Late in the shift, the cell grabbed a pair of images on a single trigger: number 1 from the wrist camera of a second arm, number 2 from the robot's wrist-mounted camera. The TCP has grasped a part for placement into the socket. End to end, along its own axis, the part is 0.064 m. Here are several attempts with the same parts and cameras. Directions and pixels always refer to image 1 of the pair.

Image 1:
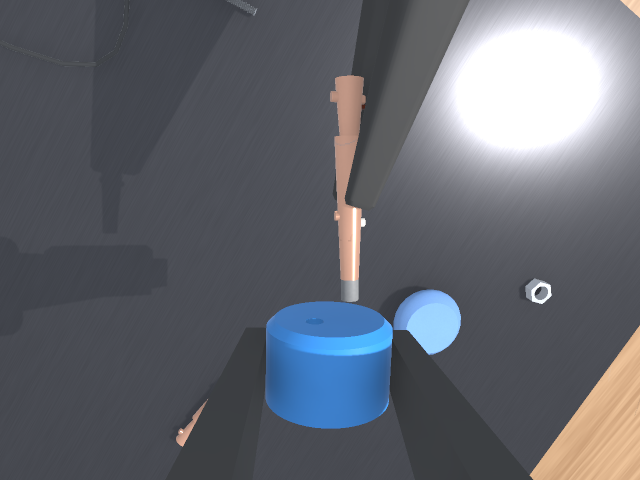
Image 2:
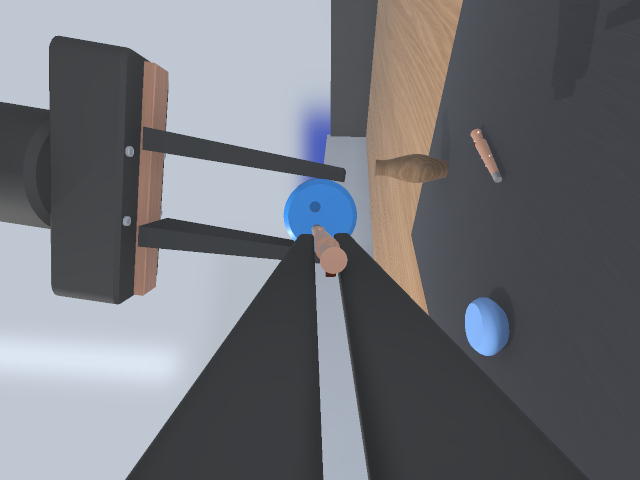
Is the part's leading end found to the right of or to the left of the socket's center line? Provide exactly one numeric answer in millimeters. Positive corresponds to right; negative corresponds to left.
10.1

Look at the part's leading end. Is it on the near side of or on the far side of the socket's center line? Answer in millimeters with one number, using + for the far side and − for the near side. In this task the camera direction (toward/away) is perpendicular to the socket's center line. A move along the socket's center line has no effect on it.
3.1

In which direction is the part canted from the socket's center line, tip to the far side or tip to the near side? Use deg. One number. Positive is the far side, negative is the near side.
-3

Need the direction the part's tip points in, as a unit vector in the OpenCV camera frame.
[0.01, 0.99, 0.11]

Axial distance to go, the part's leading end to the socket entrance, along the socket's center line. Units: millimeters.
5.9 mm

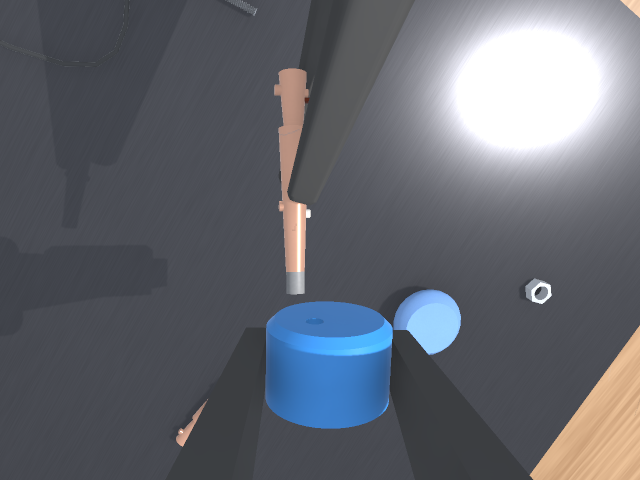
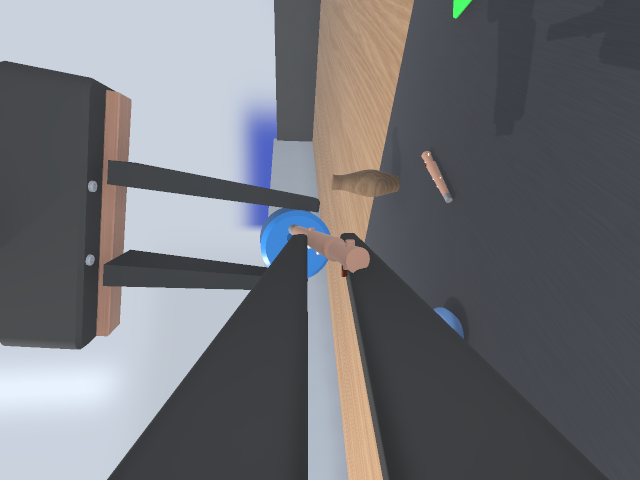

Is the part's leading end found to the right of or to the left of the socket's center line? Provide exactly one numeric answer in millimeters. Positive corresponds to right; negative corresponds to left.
-5.7

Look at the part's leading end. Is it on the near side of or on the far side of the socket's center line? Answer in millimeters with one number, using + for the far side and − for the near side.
-1.2

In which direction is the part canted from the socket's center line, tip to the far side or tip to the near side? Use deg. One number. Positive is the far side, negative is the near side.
-11

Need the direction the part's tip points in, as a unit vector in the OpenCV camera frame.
[0.01, 1.00, -0.03]

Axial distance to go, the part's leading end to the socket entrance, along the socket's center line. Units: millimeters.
8.6 mm

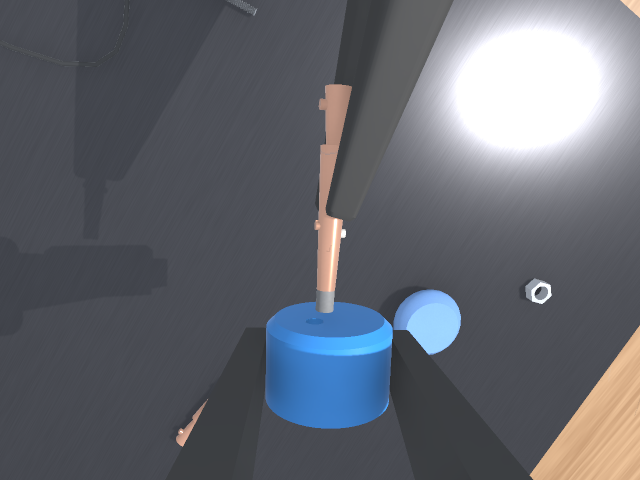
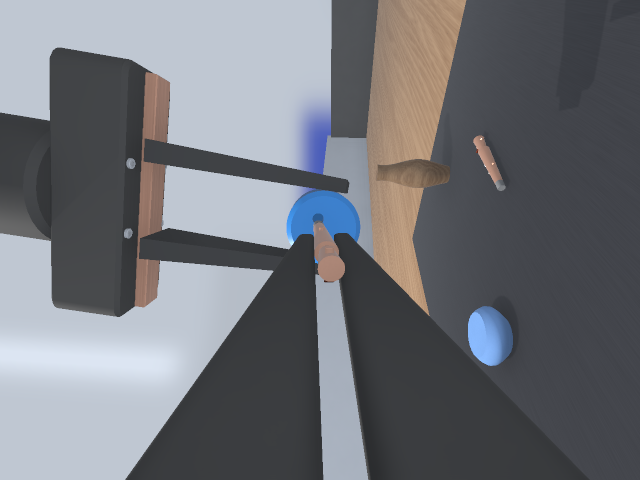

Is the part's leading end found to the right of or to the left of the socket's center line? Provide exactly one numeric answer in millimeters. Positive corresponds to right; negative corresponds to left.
2.8

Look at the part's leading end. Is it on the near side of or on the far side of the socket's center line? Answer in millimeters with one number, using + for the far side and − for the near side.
0.7

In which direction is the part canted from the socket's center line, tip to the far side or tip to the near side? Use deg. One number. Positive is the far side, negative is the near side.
-3

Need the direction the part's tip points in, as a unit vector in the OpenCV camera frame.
[-0.07, 0.99, 0.12]

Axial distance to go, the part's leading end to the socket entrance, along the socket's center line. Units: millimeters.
3.1 mm
